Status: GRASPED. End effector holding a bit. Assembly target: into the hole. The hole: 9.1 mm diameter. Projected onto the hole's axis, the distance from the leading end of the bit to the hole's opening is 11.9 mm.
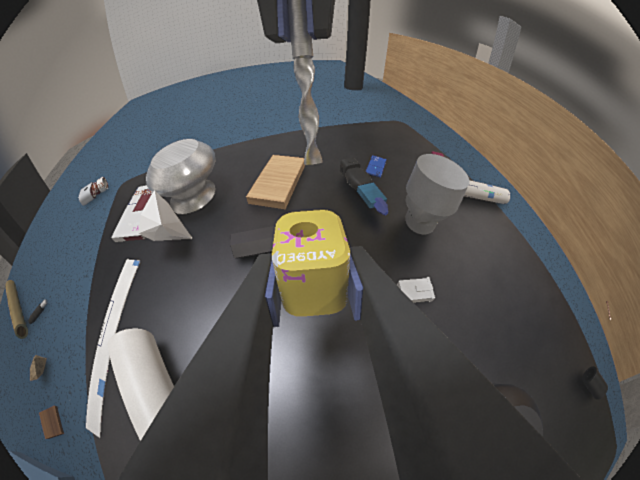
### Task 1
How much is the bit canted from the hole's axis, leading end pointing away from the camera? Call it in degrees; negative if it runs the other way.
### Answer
-3

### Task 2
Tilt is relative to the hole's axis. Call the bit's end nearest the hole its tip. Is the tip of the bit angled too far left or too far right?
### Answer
Too far right

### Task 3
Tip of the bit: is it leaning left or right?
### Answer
Right.

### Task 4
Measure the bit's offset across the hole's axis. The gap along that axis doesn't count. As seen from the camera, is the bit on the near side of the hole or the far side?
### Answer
far

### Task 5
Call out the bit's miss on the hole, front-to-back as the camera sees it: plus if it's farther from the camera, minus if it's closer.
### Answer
+30.5 mm
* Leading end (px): [313, 163]
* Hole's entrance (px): [303, 229]
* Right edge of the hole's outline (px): [318, 228]
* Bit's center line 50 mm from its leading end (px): [301, 41]
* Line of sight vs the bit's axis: 76°
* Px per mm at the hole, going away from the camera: 1.7
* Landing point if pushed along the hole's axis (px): [314, 189]
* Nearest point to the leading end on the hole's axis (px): [300, 194]
